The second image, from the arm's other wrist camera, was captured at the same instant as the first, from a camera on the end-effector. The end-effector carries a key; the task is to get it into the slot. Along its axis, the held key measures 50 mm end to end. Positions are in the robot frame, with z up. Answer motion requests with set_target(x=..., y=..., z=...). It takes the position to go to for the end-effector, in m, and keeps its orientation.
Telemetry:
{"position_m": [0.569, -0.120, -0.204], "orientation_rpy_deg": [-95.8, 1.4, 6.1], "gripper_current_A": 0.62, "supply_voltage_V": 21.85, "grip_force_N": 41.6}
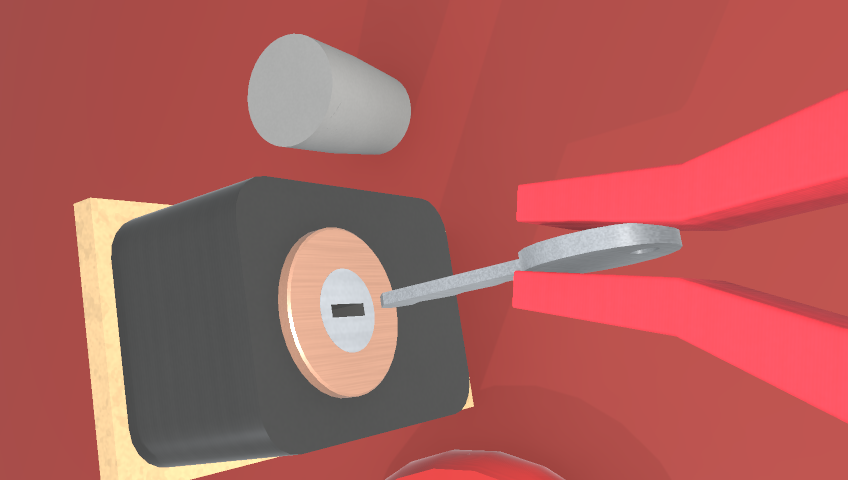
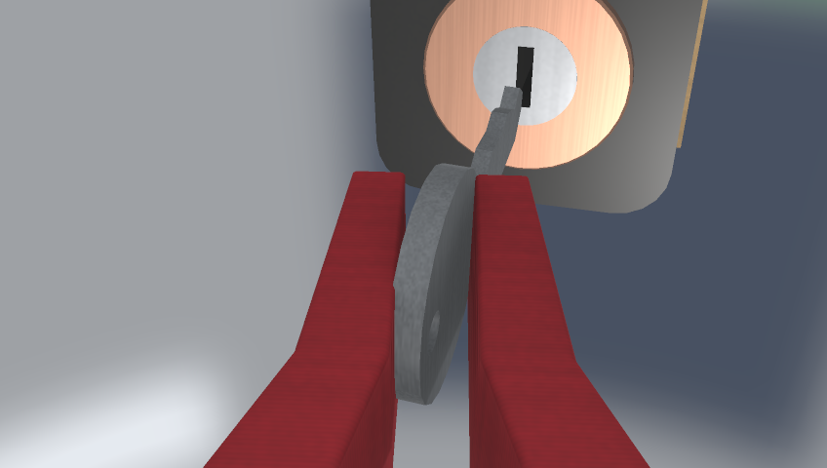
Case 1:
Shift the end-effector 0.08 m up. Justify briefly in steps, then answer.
Now at [0.569, -0.120, -0.204]
Move by [0.000, 0.000, 0.080]
x: 0.569 + 0.000 = 0.569
y: -0.120 + 0.000 = -0.120
z: -0.204 + 0.080 = -0.124
=> set_target(x=0.569, y=-0.120, z=-0.124)
